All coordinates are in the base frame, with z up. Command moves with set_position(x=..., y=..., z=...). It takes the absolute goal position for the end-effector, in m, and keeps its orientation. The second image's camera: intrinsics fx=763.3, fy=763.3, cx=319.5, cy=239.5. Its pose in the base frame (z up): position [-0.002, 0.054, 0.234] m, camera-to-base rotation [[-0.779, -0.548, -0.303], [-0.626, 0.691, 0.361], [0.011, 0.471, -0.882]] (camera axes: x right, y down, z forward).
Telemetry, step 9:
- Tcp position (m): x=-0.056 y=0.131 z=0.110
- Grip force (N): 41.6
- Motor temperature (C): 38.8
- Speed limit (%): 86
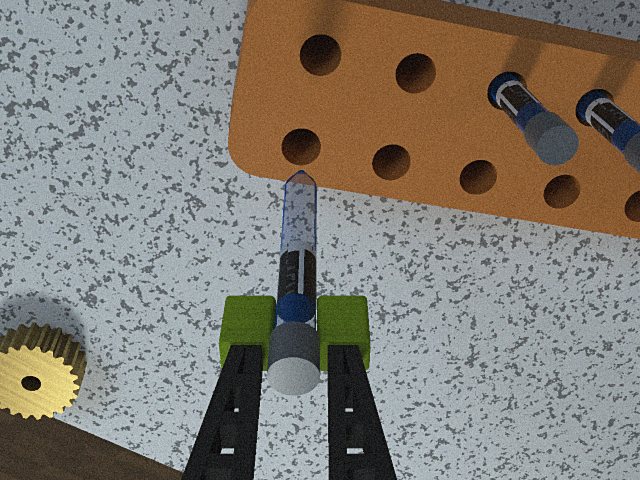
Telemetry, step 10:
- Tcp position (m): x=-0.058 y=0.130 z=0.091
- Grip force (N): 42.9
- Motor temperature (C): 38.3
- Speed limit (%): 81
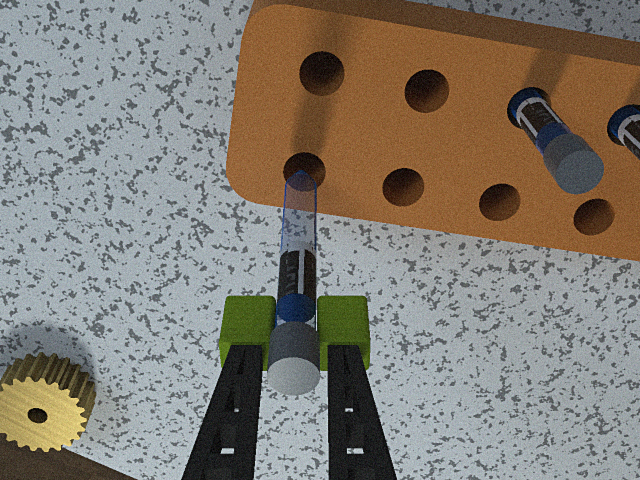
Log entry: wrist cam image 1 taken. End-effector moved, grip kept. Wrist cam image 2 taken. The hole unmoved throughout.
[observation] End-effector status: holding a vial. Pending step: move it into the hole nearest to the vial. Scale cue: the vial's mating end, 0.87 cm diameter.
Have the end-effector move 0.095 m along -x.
set_position(x=-0.153, y=0.130, z=0.091)
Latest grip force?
42.9 N
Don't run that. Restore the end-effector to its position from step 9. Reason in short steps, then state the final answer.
Now at x=-0.058 y=0.130 z=0.091
Move by x=0.002 y=0.001 z=0.019
x: -0.058 + 0.002 = -0.056
y: 0.130 + 0.001 = 0.131
z: 0.091 + 0.019 = 0.110
So: set_position(x=-0.056, y=0.131, z=0.110)
